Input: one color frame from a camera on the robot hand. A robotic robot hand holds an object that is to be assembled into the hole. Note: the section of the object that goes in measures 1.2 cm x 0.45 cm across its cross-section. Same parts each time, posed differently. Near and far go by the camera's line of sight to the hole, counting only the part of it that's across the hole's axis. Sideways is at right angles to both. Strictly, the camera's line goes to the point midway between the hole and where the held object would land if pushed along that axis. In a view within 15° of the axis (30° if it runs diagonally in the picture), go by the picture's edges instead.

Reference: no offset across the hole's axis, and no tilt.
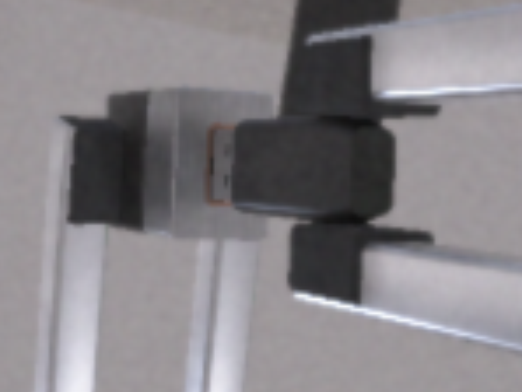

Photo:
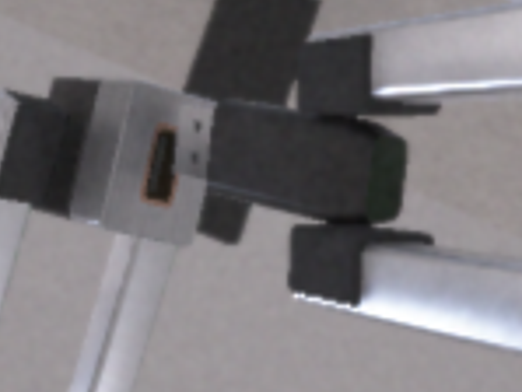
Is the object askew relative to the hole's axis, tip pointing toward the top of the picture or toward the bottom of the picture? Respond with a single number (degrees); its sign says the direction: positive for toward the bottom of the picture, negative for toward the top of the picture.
-3
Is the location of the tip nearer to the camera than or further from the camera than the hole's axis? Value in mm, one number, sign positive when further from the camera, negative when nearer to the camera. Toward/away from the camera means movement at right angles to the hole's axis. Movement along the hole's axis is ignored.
0
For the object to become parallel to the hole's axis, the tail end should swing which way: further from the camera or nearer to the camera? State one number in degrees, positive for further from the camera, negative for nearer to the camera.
-7
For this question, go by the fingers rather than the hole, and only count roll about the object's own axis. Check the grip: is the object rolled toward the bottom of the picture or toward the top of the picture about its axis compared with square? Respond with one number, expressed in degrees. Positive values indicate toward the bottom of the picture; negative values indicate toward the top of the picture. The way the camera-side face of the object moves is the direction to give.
1
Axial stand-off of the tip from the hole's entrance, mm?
6 mm

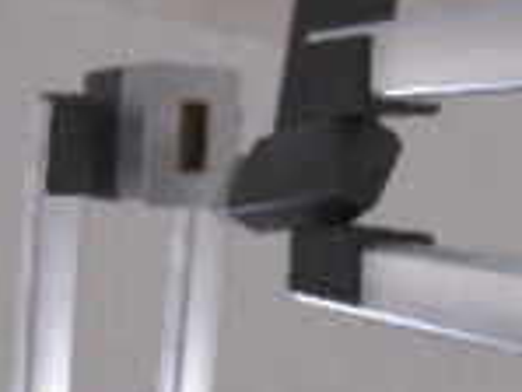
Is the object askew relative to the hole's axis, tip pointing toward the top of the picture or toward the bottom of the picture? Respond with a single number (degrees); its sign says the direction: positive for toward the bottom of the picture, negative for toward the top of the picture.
7
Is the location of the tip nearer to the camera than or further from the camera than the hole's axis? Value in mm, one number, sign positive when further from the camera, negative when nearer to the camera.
3
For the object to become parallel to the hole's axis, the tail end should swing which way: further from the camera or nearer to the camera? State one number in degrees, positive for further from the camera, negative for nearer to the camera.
3
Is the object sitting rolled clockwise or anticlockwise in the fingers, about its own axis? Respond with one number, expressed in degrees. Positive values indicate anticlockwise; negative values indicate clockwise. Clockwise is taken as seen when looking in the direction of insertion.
-27
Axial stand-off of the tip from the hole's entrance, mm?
12 mm

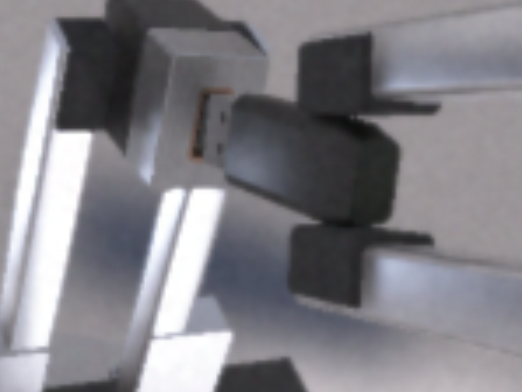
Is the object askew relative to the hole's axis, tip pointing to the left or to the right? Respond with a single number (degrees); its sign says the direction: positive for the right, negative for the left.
-13
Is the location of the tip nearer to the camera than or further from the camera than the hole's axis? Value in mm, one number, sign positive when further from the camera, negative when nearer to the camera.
-2
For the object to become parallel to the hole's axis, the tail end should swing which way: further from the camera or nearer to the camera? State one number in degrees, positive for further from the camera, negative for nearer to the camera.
8
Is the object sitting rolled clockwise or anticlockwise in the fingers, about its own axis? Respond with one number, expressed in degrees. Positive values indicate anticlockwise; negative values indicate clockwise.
1
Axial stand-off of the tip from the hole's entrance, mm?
5 mm

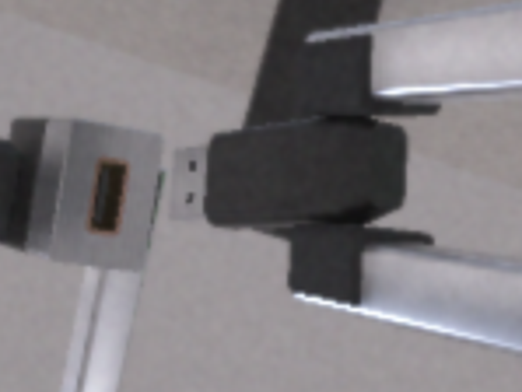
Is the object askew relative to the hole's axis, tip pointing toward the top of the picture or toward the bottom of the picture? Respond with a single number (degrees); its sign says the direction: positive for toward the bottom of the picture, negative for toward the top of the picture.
8
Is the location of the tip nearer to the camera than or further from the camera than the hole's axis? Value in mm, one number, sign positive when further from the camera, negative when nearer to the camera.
4
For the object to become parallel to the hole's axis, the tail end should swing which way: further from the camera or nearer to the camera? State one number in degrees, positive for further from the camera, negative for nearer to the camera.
-11
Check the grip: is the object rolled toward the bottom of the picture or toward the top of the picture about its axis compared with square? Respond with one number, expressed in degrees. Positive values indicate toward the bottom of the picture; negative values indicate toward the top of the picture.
-7
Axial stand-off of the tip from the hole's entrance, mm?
21 mm

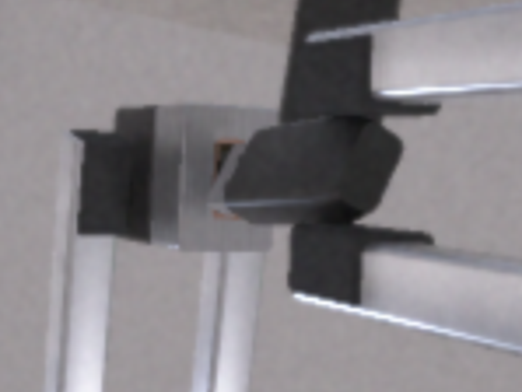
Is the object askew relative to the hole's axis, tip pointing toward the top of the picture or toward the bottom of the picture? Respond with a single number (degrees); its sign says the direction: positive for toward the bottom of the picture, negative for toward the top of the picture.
4
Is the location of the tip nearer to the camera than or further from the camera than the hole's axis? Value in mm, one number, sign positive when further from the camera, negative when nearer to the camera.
-2
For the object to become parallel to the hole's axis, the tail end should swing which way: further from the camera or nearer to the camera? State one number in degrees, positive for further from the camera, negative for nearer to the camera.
2
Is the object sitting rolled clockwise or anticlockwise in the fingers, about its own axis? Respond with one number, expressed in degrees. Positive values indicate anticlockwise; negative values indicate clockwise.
-27
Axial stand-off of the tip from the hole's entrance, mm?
4 mm

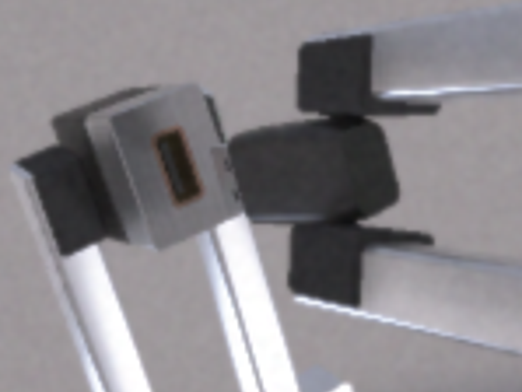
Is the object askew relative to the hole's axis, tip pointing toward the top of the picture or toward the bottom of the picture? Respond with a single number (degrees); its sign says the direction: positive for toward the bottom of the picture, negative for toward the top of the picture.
3
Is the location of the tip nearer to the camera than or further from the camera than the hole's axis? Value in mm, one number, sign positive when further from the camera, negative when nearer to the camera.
6
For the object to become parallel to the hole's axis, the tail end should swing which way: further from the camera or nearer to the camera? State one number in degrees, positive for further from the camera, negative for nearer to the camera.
1
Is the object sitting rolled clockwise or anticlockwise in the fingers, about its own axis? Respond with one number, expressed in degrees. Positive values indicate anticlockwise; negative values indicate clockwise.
18
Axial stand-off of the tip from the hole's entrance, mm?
10 mm

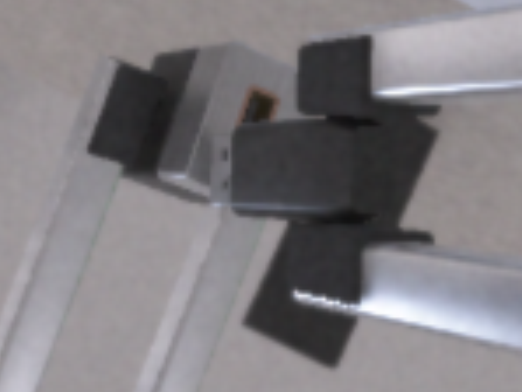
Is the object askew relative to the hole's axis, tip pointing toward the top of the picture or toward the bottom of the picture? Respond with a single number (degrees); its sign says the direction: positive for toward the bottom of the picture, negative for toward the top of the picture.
1
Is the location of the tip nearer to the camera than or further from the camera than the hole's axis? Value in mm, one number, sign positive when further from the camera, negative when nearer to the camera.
-7
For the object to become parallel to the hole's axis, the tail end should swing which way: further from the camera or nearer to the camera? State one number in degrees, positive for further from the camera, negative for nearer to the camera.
-1
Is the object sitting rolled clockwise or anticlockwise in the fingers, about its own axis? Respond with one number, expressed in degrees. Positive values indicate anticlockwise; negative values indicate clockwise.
0
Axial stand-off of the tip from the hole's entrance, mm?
2 mm
